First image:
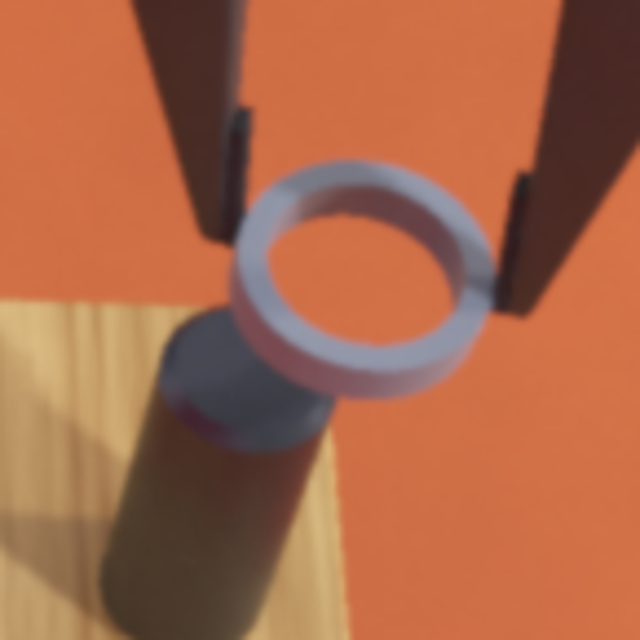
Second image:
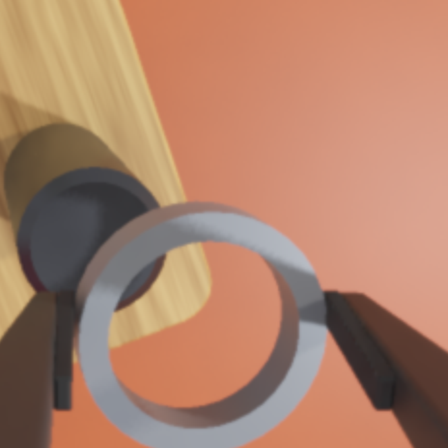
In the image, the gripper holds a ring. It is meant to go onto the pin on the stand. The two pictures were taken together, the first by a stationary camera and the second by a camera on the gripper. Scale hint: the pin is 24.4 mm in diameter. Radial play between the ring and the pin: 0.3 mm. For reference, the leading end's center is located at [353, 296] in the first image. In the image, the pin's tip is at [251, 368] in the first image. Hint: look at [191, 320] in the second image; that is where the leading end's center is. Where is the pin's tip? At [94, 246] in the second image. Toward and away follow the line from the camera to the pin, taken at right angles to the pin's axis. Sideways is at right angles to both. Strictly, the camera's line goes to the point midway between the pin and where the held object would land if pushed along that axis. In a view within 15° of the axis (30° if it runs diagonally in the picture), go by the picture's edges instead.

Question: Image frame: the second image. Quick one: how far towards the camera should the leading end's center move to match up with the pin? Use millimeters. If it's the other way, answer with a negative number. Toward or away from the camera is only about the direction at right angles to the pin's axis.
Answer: 8
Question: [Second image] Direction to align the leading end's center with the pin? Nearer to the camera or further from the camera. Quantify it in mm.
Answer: Nearer, 8 mm
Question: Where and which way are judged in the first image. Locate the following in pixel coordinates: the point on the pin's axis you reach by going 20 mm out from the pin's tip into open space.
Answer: [278, 283]
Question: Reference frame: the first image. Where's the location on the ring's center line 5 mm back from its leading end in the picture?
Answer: [362, 274]
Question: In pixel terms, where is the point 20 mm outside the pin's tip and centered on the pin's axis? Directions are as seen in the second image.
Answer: [112, 280]
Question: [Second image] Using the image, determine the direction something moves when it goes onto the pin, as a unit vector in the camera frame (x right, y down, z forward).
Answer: [-0.11, -0.28, 0.95]
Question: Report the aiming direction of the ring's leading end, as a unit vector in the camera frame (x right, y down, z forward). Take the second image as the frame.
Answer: [-0.14, -0.27, 0.95]
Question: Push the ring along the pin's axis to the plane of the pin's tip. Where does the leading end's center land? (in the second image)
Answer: [154, 267]
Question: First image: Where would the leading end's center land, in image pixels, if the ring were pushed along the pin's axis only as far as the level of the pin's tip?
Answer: [312, 412]
